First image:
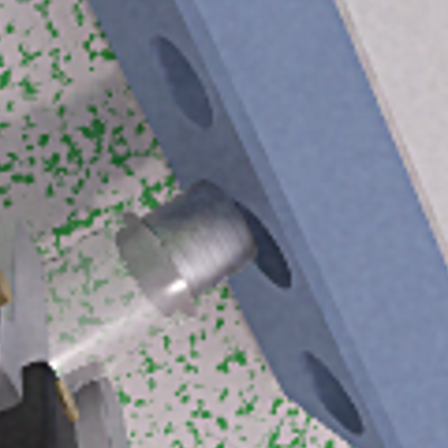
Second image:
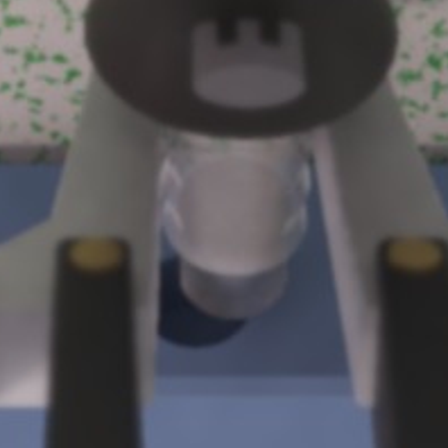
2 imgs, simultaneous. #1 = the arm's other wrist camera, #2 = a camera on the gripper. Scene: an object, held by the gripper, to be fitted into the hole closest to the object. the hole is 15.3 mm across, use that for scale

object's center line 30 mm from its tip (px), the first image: (57, 328)
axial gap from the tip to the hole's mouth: 1.7 mm
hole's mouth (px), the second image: (195, 298)
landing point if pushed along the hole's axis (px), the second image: (232, 284)
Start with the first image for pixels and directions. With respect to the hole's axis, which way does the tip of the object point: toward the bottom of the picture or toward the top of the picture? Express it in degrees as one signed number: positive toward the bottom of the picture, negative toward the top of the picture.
0.0
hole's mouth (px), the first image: (258, 244)
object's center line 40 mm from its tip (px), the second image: (239, 61)
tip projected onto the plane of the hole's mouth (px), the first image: (238, 213)
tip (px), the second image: (232, 276)
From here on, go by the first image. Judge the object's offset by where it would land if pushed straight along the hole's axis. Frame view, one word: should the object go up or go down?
down
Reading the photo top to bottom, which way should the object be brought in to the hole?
Toward the bottom
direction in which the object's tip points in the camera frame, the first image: [0.85, -0.51, 0.14]
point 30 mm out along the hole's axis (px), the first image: (87, 354)
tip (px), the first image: (228, 219)
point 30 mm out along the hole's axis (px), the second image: (196, 144)
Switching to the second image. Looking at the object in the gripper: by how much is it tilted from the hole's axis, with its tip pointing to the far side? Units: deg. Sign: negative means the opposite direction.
0.0
